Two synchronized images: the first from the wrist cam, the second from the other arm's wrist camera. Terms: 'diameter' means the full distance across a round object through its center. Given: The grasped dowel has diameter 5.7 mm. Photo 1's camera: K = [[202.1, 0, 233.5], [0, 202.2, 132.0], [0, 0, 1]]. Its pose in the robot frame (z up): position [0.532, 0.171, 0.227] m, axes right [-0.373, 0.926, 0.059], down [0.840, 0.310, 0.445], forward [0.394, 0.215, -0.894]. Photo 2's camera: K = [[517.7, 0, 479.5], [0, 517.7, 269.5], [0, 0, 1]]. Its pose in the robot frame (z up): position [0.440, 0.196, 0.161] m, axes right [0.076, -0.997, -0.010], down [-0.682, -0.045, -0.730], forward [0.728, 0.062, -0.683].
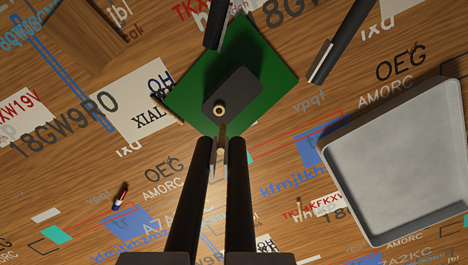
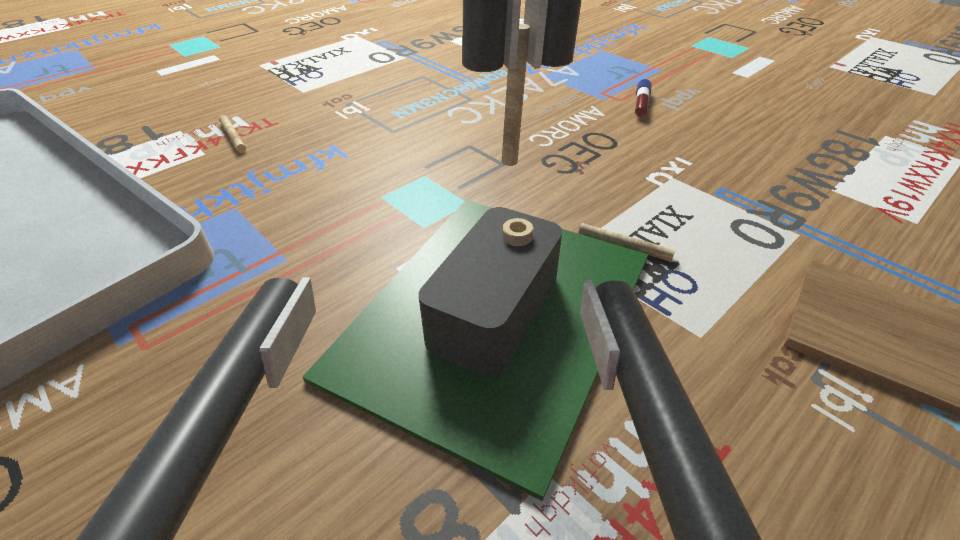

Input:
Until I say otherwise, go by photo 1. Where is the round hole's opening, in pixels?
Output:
(219, 110)
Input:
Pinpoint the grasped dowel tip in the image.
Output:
(223, 123)
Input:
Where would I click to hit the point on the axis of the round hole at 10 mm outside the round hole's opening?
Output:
(218, 114)
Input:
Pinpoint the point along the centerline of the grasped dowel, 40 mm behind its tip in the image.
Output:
(221, 147)
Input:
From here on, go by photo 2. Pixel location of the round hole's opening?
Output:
(518, 226)
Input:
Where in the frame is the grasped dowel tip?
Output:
(509, 161)
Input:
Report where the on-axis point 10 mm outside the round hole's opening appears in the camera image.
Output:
(519, 206)
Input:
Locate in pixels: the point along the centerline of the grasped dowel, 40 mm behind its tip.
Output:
(518, 42)
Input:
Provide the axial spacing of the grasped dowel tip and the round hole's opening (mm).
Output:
29.2 mm
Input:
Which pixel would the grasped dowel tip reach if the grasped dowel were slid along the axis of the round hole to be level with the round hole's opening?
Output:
(507, 227)
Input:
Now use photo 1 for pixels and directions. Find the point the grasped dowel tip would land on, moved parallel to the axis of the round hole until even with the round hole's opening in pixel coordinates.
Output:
(223, 111)
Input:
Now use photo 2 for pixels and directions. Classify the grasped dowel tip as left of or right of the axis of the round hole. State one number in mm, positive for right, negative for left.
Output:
-4.2
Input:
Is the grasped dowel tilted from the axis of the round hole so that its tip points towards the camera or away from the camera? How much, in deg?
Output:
Towards, 3 degrees
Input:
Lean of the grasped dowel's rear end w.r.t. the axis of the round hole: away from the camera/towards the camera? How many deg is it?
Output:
Away, 3 degrees
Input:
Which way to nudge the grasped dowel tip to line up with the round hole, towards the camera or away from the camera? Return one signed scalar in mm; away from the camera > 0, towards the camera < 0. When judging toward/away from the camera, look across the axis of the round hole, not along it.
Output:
0.7
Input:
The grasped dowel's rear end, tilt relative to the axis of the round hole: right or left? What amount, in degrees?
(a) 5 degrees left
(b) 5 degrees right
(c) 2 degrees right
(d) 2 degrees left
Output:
c
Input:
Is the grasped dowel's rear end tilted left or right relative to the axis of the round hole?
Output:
Right
